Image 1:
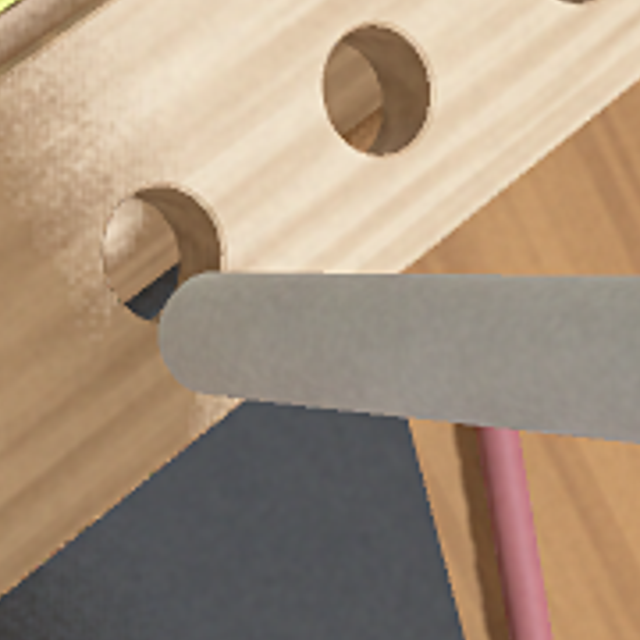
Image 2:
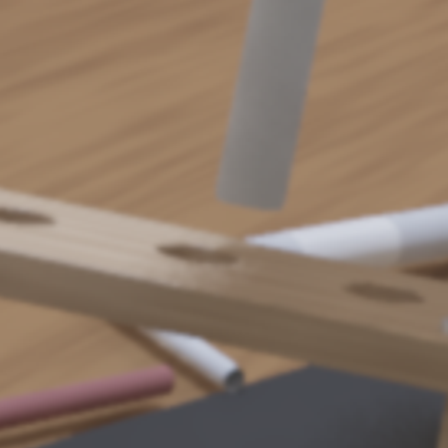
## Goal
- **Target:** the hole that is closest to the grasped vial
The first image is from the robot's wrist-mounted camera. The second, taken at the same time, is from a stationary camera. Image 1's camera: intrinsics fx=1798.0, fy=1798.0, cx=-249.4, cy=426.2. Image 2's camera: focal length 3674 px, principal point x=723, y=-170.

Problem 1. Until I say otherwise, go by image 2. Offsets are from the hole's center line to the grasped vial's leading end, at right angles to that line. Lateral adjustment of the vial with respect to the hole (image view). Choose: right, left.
Left
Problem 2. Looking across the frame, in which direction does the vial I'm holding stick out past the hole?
To the right.
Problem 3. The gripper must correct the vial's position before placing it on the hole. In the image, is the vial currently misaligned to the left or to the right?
To the right
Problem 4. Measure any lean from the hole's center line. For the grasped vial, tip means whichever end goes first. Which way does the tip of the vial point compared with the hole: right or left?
Left
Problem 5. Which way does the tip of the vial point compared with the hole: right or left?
Left
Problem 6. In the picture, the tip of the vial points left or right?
left
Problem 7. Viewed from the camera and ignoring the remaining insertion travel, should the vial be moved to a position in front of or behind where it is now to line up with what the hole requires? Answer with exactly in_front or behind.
in_front
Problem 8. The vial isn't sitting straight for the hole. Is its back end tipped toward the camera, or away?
Away
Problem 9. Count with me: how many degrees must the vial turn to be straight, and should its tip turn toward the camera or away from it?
5 degrees, away from the camera.
